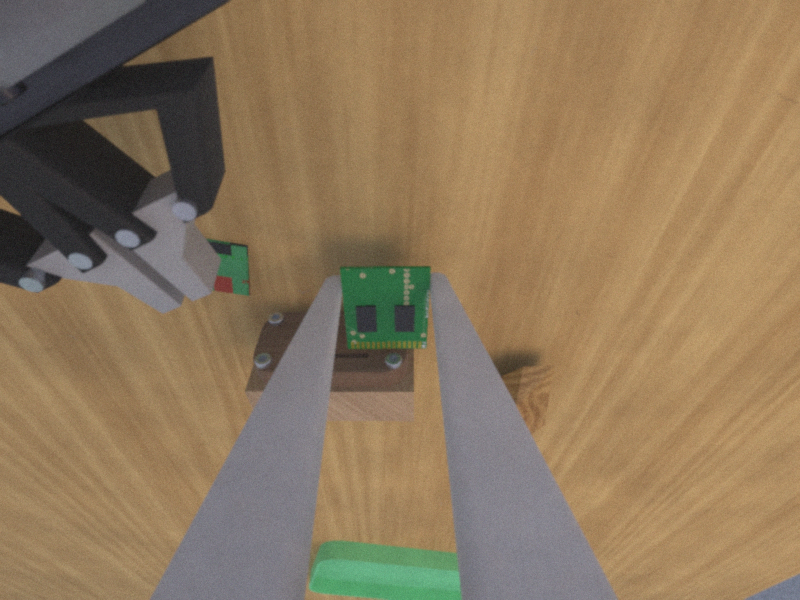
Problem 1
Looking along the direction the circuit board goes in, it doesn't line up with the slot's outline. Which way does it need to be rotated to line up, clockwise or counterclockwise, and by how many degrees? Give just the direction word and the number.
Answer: clockwise 2
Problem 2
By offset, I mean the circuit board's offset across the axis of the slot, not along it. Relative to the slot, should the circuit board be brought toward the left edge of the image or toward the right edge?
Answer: It should be brought toward the left edge.
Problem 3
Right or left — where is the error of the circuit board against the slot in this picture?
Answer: Right
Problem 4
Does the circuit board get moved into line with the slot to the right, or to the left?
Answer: left
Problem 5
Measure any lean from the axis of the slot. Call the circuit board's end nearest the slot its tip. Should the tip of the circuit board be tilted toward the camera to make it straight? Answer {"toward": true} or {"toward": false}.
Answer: {"toward": false}
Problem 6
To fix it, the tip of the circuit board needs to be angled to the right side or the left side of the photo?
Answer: It needs to be angled to the right side.
